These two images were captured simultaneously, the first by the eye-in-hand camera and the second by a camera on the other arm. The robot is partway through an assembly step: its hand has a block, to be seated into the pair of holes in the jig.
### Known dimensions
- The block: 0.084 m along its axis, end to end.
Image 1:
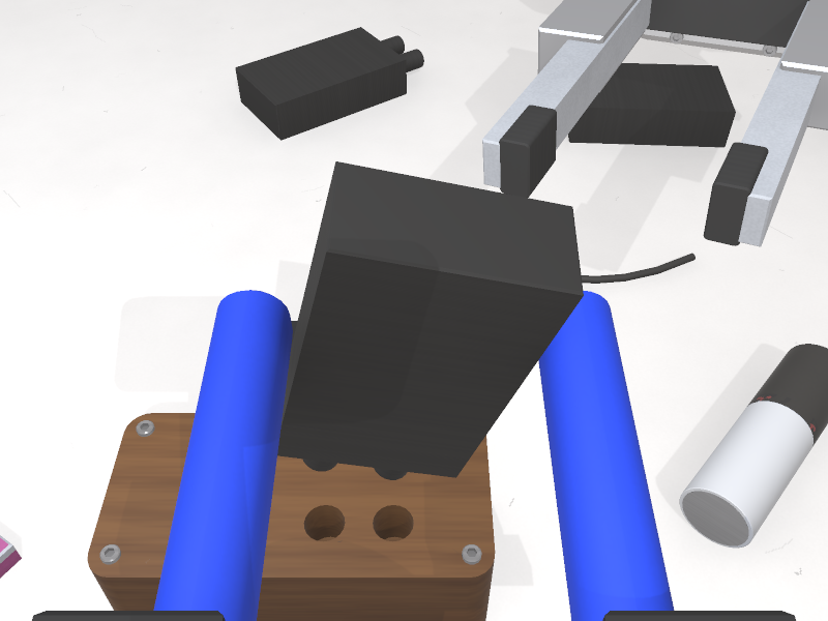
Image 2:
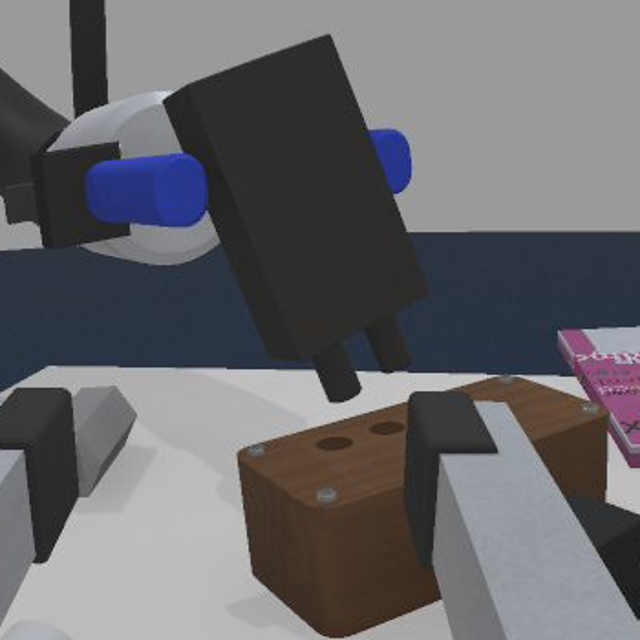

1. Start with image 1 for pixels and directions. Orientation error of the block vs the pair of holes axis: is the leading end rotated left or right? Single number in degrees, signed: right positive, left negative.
-13

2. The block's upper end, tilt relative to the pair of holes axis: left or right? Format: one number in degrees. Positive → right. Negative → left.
13

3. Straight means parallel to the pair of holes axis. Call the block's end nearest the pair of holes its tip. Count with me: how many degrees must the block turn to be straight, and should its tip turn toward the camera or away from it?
11 degrees, toward the camera.

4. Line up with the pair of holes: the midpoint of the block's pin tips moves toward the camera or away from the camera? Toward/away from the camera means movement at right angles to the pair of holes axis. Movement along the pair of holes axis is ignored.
Toward

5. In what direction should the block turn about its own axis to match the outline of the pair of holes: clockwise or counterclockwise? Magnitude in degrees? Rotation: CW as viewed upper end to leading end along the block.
0 degrees

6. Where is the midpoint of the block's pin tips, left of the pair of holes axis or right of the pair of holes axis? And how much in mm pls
1 mm right

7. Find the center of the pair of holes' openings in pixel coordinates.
[358, 522]

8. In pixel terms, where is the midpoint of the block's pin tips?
[355, 458]

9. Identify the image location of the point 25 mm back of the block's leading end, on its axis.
[378, 407]

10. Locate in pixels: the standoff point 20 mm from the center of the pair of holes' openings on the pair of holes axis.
[354, 475]

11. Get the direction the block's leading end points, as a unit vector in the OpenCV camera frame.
[-0.24, 0.56, 0.79]

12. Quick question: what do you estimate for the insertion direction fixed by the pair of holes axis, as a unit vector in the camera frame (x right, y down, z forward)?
[0.00, 0.70, 0.71]

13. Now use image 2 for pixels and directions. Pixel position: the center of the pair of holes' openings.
[361, 435]

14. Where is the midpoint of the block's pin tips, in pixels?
[372, 381]

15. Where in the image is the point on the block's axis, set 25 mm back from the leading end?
[335, 290]

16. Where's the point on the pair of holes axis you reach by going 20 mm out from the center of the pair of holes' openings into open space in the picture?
[355, 362]

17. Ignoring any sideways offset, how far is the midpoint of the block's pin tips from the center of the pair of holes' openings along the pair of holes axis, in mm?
17 mm

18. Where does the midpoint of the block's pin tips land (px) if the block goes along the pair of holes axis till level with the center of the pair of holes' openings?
[376, 442]

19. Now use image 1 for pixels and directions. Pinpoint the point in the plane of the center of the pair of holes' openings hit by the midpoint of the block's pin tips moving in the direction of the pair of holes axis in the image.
[359, 497]

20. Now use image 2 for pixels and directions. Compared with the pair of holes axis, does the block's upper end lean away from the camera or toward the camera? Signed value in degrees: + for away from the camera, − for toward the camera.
1

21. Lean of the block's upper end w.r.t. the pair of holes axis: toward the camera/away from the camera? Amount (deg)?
1 degree away
